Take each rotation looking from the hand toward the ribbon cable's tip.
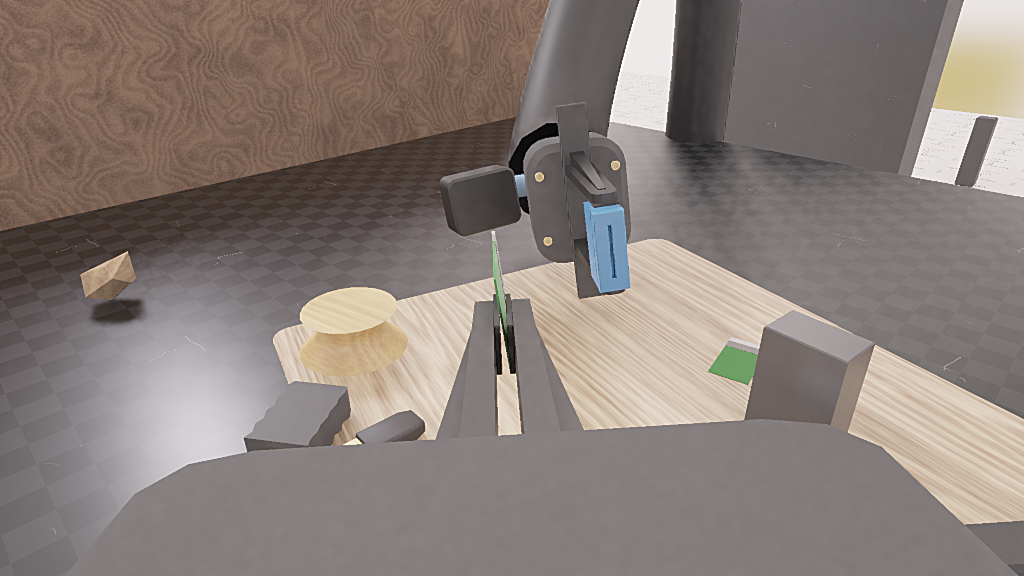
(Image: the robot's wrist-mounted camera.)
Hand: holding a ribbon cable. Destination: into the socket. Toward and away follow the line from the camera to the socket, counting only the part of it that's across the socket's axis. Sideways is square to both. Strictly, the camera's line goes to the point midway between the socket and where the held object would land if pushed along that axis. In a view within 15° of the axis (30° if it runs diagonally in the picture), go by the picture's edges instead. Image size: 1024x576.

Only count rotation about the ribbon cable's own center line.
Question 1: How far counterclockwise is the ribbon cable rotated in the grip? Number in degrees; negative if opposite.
6.1

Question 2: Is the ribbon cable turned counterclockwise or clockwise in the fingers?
counterclockwise

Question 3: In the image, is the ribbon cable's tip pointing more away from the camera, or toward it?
away
